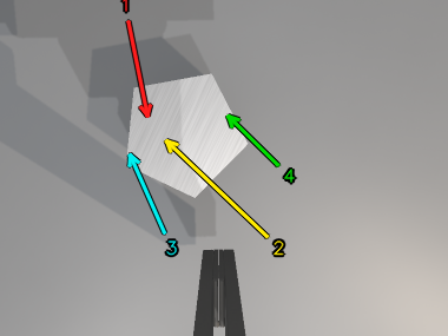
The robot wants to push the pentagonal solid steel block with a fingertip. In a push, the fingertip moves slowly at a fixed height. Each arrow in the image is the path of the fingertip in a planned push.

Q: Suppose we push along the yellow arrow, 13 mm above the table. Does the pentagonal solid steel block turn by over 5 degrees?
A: Yes.
